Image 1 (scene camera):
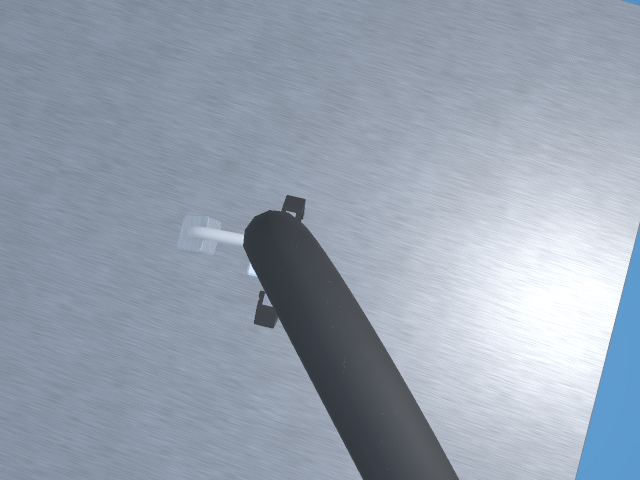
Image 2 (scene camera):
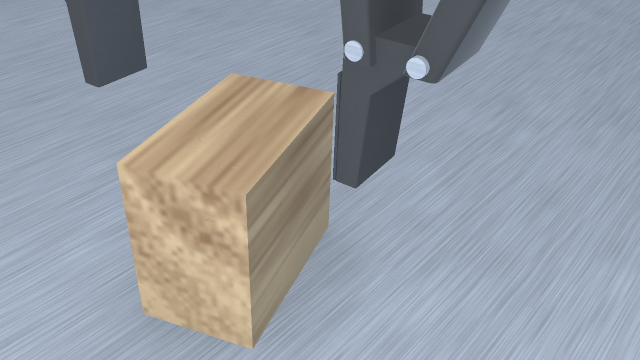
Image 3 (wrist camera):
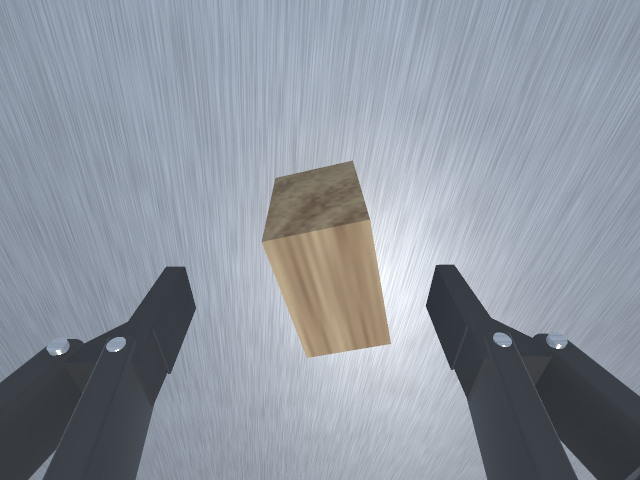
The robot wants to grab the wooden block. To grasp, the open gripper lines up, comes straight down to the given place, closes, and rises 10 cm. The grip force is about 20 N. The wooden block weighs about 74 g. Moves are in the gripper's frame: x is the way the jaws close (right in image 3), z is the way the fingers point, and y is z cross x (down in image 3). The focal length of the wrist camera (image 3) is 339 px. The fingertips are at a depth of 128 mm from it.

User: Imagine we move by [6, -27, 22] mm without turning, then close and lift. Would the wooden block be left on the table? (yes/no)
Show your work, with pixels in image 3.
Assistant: Open fingertips: [209, 195] and [442, 195]
Their height above the table: 30 mm
Way in: clear.
The fingers overlap it by 24 mm from their tips.
Width at the pads: 38 mm
Once gripped, the pads press on it about 5° from head-on.
Weight: about 74 g
Center of mass: [330, 256], 29 mm horizontally from the middle of where it's gripped
The pads can hold that.
Answer: no
